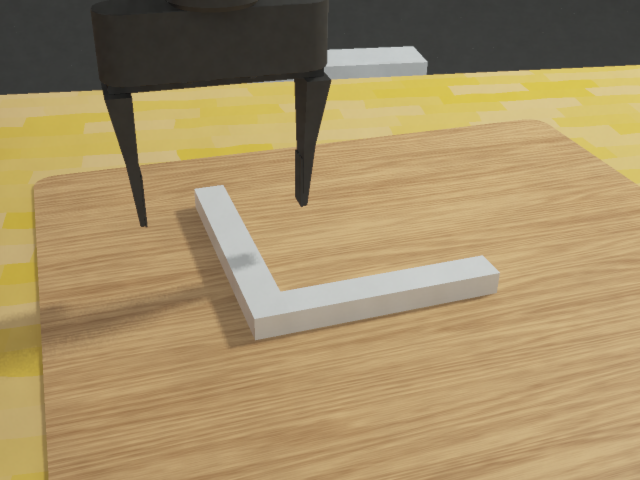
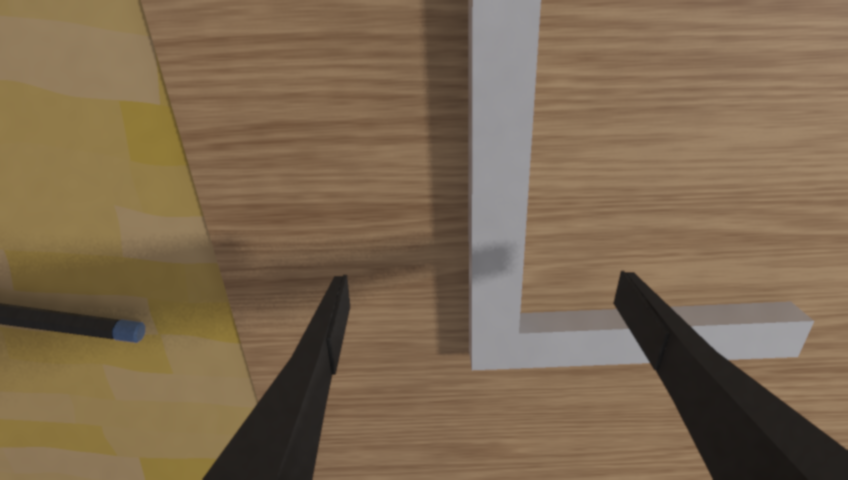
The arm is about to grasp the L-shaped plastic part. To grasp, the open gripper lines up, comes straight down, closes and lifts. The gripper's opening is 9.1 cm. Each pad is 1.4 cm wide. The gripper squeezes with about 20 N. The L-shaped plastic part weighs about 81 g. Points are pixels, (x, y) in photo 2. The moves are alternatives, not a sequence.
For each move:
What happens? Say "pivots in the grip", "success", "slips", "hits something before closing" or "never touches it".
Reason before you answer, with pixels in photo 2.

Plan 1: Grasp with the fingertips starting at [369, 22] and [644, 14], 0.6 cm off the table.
Way in: clear.
The fingers overlap it by 0.9 cm from their tips.
Width at the pads: 2.0 cm
Once gripped, the pads press on it head-on.
Weight: about 81 g
Center of mass: [573, 267], 10.4 cm horizontally from the middle of where it's gripped
The pads can hold that.
Answer: success

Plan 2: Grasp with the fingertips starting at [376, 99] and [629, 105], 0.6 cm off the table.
Way in: clear.
The fingers overlap it by 0.8 cm from their tips.
Width at the pads: 2.1 cm
Once gripped, the pads press on it head-on.
Weight: about 81 g
Center of mass: [573, 267], 7.9 cm horizontally from the middle of where it's gripped
The pads can hold that.
Answer: success
